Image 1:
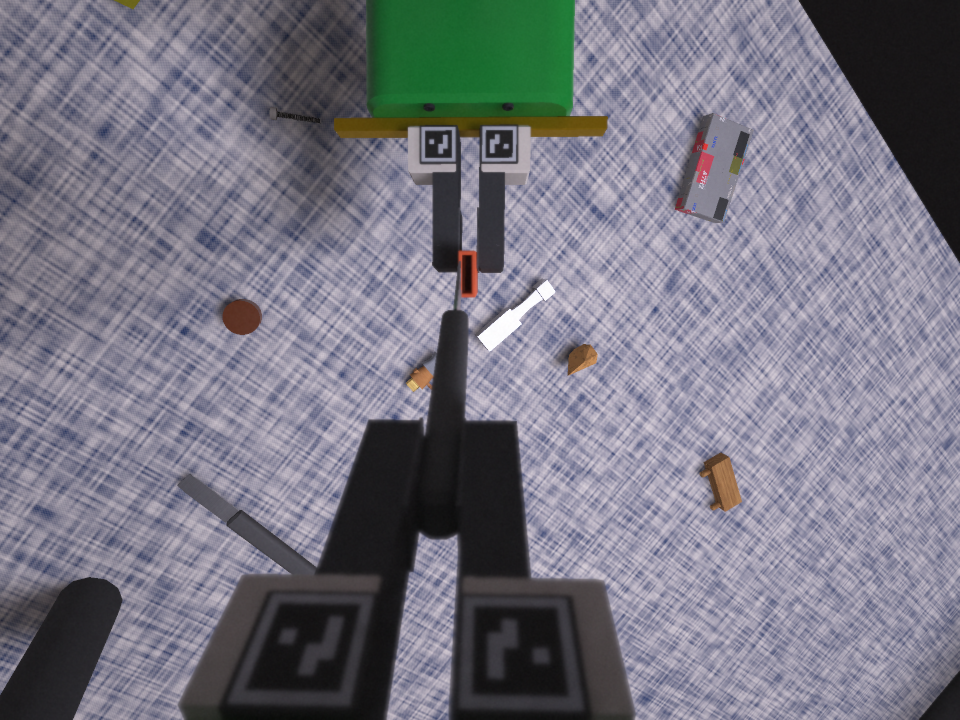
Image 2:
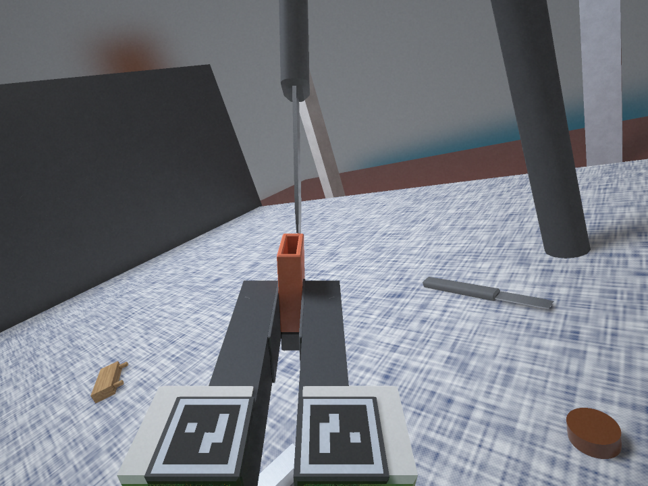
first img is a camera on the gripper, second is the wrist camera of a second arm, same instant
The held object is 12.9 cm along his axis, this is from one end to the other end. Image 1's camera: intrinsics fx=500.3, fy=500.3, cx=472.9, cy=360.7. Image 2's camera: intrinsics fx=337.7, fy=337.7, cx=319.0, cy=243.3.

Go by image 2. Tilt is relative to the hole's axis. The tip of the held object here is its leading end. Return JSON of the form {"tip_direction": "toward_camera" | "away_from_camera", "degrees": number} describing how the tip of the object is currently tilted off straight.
{"tip_direction": "toward_camera", "degrees": 21.9}

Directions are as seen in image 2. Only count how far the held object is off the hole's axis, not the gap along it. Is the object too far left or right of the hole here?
right

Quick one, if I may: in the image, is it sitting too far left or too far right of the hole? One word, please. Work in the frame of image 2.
right

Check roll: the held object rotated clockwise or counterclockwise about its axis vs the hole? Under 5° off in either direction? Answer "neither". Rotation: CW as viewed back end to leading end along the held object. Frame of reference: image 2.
neither

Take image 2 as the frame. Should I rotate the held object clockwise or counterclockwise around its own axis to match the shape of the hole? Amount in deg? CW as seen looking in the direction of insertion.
counterclockwise, 0.3°
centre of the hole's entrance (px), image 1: (466, 274)
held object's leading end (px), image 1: (460, 274)
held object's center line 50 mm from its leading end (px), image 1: (454, 332)
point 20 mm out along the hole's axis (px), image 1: (464, 275)
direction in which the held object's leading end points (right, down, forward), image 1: [0.01, -0.54, 0.84]
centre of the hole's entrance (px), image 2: (291, 243)
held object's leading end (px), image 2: (298, 233)
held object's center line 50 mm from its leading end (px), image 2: (295, 81)
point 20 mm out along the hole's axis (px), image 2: (289, 184)
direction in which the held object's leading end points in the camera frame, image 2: [0.02, 1.00, 0.01]
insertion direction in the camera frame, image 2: [0.00, 0.93, 0.38]
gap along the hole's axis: 3.6 mm
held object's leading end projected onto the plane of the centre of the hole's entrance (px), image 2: (299, 243)
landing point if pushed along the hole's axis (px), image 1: (460, 274)

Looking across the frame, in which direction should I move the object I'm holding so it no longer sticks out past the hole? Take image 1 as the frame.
To the right.

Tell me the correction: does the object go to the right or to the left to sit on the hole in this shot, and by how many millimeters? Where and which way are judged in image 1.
To the right, 2.6 millimeters
